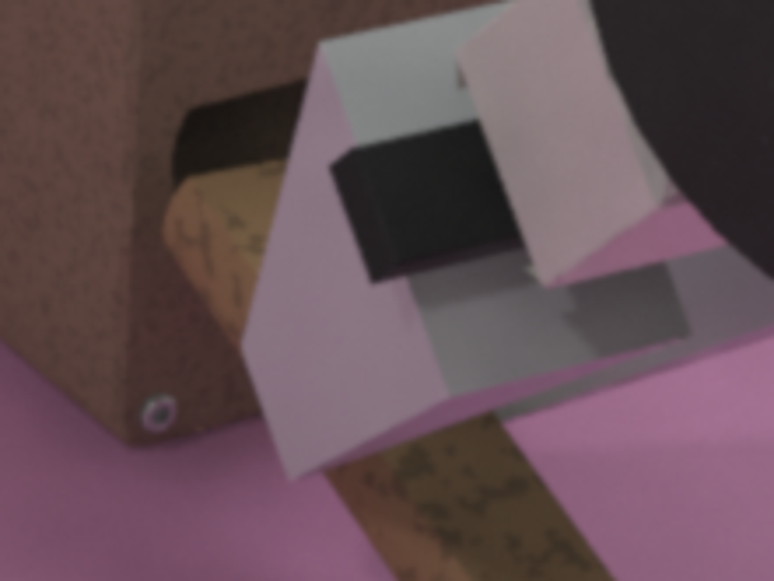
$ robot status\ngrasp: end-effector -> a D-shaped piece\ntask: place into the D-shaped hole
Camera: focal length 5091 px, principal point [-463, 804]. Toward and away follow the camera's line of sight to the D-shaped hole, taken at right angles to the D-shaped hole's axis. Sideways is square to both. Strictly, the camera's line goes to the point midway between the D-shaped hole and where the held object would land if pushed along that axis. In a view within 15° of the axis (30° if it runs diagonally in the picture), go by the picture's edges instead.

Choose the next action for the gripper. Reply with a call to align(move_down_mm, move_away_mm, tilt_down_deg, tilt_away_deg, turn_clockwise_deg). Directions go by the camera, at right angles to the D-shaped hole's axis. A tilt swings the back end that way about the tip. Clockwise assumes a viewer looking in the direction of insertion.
align(-6.1, 0.0, -14, -8, -2)

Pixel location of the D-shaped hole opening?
[247, 141]

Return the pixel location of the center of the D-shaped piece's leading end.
[233, 195]

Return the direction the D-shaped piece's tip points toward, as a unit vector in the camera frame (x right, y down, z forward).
[-0.38, -0.72, 0.58]

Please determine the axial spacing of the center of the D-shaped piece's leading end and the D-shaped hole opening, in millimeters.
4 mm

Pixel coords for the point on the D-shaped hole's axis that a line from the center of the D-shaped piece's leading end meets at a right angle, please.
[264, 153]
